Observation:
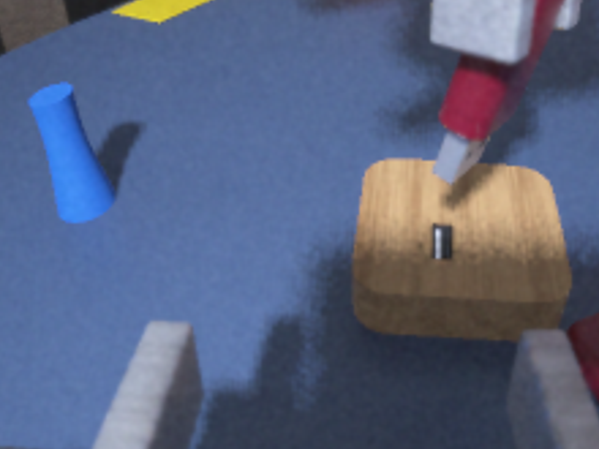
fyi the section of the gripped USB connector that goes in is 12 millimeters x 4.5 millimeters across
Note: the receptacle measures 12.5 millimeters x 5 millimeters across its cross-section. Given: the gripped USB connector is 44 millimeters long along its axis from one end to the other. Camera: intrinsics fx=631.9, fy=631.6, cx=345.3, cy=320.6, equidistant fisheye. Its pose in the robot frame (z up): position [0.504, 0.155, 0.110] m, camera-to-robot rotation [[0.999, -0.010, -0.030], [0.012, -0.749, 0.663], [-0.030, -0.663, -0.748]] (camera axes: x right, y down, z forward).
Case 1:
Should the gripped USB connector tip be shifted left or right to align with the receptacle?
Left

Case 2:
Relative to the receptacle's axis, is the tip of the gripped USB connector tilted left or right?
Left

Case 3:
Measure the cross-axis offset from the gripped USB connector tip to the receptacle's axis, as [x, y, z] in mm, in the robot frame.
[0.8, 11.9, 0.0]
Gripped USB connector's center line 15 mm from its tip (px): (482, 102)
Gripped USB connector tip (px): (455, 166)

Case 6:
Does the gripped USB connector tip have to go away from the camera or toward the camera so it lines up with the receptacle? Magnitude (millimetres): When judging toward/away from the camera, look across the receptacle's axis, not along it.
11.9 mm away

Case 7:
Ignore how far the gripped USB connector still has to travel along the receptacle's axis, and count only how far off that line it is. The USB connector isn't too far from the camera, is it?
No, it isn't.
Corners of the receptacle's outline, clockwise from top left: (431, 223), (452, 224), (453, 260), (431, 258)
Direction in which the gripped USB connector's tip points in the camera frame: [-0.20, 0.59, 0.78]
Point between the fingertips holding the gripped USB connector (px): (510, 33)

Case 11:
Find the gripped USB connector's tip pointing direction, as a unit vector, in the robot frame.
[-0.23, 0.07, -0.97]
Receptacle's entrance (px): (442, 241)

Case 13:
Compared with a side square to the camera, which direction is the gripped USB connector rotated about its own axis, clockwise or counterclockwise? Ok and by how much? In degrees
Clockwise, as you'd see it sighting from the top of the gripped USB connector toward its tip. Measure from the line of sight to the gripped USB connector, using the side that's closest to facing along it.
16 degrees clockwise
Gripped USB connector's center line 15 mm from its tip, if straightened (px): (462, 96)

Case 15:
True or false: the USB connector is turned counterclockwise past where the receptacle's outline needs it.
False
